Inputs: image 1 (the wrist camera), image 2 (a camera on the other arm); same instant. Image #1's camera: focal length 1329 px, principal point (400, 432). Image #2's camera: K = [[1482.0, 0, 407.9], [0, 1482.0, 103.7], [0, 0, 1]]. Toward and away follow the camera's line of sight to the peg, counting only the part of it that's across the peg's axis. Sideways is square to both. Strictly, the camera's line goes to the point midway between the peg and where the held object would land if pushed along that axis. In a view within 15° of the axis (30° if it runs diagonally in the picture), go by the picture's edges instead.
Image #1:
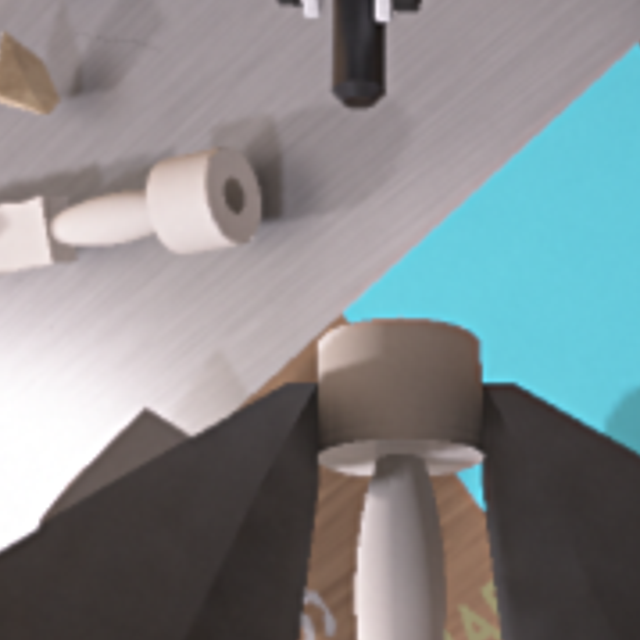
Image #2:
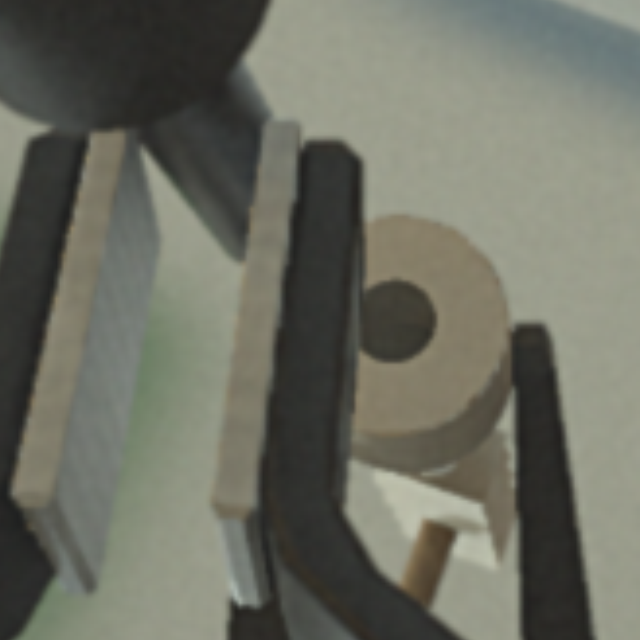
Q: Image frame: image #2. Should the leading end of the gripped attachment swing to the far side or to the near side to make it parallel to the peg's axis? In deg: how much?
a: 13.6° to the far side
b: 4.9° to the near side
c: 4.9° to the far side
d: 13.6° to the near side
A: b
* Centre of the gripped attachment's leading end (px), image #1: (399, 343)
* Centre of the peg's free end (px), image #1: (358, 102)
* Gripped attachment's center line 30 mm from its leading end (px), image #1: (401, 621)
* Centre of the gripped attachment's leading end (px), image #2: (393, 320)
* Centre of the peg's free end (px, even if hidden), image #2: (269, 223)
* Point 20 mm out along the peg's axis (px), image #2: (319, 301)
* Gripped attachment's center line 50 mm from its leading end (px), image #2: (442, 466)
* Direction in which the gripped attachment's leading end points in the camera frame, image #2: [-0.10, -0.44, -0.89]
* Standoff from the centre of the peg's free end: 27.5 mm
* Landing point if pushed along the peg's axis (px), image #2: (346, 219)
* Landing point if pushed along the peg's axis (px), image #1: (399, 103)
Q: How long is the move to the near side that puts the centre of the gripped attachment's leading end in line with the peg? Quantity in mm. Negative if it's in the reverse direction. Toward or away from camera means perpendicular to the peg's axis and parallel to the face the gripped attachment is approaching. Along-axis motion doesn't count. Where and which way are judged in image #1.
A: 0.1
